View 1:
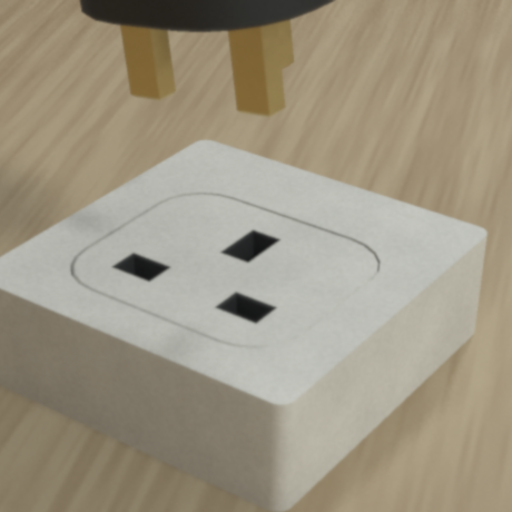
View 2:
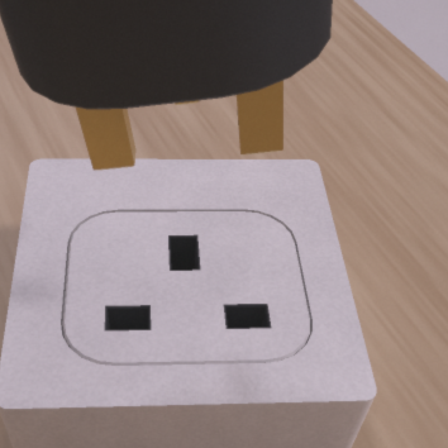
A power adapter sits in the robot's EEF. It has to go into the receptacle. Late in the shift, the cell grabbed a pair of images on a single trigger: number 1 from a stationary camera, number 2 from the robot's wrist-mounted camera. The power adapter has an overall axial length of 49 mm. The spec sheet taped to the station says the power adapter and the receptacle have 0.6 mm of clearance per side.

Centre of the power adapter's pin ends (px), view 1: (242, 84)
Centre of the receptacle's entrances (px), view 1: (225, 263)
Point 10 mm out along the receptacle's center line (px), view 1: (225, 212)
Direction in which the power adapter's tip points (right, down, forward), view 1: [0.11, 0.86, 0.51]
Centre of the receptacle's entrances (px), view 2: (185, 279)
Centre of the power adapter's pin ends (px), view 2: (187, 118)
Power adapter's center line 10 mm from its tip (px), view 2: (178, 56)
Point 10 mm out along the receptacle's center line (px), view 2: (187, 240)
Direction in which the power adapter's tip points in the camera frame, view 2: [0.11, 0.57, 0.81]
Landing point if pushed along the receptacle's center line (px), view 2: (183, 261)
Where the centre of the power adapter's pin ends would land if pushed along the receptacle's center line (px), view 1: (241, 251)

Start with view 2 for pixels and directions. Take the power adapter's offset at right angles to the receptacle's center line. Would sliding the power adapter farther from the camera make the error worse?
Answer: Yes

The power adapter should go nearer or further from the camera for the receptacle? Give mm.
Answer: Nearer, 5.0 mm.

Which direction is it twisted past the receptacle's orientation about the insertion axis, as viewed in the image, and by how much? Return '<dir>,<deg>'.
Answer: clockwise,2

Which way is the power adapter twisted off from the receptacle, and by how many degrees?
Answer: Clockwise, 2°

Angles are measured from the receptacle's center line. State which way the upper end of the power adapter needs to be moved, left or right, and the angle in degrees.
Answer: Right, 9 degrees
